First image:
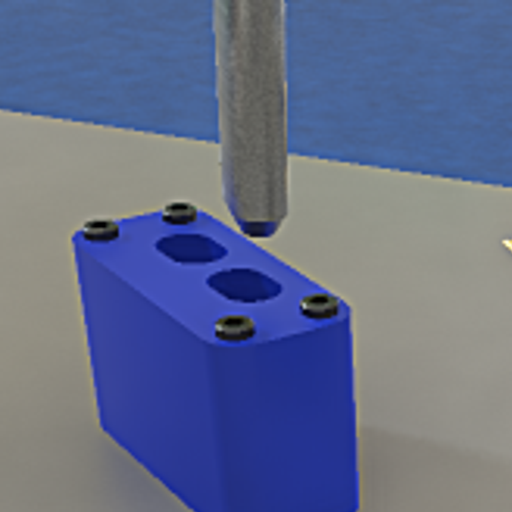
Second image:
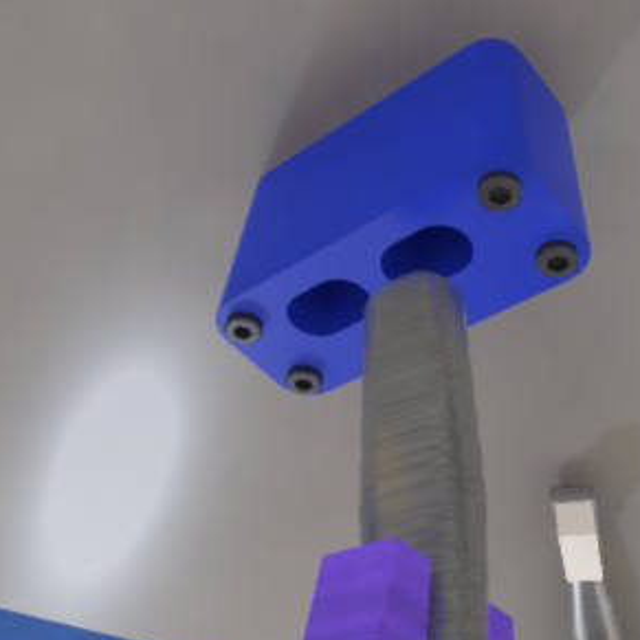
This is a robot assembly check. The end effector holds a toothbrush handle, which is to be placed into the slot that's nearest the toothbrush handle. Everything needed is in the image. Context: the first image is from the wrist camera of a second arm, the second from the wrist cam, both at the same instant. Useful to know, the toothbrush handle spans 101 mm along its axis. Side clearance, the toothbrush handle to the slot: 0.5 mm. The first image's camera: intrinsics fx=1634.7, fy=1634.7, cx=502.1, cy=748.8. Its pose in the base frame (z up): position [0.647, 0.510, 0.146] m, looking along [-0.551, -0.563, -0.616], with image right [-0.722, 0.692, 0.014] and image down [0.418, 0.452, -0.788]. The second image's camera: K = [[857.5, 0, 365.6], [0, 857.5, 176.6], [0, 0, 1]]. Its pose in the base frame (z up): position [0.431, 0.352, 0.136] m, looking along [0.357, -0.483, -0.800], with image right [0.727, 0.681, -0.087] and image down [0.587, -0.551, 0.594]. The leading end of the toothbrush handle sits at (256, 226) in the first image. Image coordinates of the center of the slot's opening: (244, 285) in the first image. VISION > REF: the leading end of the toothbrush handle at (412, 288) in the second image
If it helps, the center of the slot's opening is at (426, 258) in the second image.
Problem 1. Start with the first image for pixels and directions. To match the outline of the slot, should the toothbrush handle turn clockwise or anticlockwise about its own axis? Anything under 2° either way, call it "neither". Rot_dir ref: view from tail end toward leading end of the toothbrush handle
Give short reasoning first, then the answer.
Across its leading end, its midline runs from (239, 228) to (272, 224)
Matched to the slot, that would run from (241, 229) to (271, 223)
So it's rolled about 13° clockwise
Answer: anticlockwise
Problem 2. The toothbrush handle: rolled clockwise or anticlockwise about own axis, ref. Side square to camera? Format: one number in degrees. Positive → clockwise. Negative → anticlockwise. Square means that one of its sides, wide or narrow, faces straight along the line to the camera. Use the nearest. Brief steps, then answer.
Across its leading end, its midline runs from (239, 228) to (272, 224)
Square to the camera, that would run from (239, 226) to (273, 226)
So it's rolled about 16° anticlockwise
Answer: -16
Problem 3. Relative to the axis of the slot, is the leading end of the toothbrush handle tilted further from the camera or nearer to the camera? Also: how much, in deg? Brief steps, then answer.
Leading end at (256, 226)
30 mm back along its center line: (250, 42)
If it were straight, that would be at (241, 37)
The difference has a component of 4.3 px nearer to the camera
At about 1.76 px/mm, that's 4.3 / 1.76 = 2.4 mm
Its tail end leans asin(2.4 / 30) = 5° that way, so its leading end points further from the camera
Answer: further, 5°
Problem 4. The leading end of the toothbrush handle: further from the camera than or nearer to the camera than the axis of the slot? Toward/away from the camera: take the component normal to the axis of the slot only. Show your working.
The first image: leading end at (256, 226), slot at (244, 285)
The second image: leading end at (412, 288), slot at (426, 258)
Let g be the gap along the axis, d the offset away from the first image's camera, and s the offset to the right in the first image
s ≈ 2.8 mm
In the first image it looks 9.3 mm out along the axis: 0.93 g + 0.37 d = 9.3
In the second image it looks -1.8 mm across the axis (right is positive): -0.98 d - 0.2 s = -1.8
Solving: g = 9.5 mm, d = 1.3 mm
Answer: further
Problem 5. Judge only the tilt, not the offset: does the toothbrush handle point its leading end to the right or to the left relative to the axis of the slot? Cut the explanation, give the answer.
left
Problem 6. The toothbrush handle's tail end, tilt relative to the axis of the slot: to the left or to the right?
right
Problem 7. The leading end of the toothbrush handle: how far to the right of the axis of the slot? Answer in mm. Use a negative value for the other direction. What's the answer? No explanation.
2.8
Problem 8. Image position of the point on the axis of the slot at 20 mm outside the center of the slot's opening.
(234, 166)
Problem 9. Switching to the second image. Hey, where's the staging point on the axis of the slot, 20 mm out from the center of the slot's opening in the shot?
(422, 356)
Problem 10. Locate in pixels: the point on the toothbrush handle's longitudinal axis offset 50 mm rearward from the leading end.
(428, 632)
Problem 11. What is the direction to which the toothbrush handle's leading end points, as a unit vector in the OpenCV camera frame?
[0.02, -0.55, 0.84]
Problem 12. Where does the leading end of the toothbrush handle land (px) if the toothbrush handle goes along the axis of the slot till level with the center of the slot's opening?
(415, 245)
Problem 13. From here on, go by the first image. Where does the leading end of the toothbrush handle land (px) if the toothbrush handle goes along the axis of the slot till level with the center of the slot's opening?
(260, 281)
